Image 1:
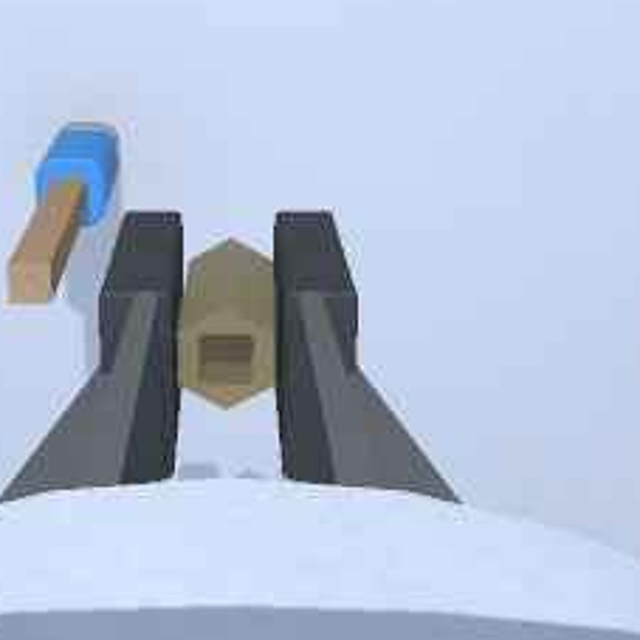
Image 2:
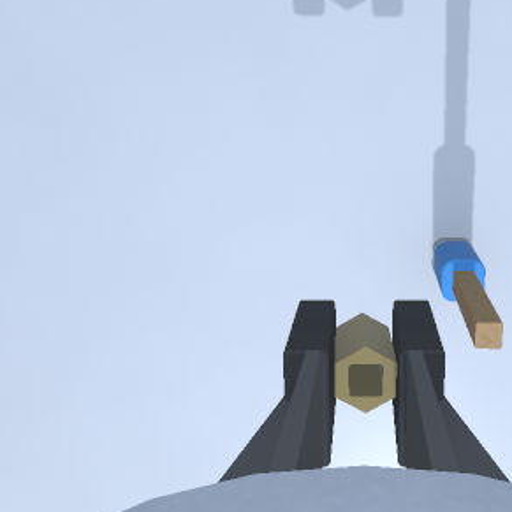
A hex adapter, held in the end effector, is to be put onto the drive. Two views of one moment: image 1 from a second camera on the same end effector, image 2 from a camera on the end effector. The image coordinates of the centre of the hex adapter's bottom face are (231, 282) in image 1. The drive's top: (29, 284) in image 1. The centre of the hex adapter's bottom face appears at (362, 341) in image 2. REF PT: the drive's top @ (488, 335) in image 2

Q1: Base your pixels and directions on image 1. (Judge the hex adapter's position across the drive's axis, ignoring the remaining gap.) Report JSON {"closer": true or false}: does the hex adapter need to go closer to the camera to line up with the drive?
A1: {"closer": false}
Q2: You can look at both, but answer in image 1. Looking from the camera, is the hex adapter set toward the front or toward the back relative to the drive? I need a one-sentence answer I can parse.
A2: It is set toward the front.
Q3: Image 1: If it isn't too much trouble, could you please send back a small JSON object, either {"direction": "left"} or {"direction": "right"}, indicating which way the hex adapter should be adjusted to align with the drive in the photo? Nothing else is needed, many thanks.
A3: {"direction": "left"}
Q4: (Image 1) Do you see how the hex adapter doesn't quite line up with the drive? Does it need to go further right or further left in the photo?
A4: It needs to go further left.
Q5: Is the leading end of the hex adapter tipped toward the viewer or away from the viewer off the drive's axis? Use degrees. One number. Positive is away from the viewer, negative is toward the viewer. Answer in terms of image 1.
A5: -2
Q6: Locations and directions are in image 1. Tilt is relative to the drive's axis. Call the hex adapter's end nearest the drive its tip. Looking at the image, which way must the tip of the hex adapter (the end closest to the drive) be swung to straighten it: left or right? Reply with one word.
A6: left
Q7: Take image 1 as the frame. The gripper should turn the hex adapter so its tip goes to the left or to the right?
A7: So the tip goes to the left.
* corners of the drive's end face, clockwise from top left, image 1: (6, 263), (50, 263), (52, 304), (9, 304)
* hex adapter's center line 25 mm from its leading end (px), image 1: (225, 355)
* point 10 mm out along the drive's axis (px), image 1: (18, 308)
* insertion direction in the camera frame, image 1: [-0.01, -0.34, 0.94]
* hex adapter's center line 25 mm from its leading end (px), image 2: (365, 378)
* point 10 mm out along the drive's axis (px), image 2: (495, 350)
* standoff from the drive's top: 2.0 mm
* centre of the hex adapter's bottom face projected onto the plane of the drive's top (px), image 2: (362, 338)
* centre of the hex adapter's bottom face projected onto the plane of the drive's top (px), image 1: (231, 278)
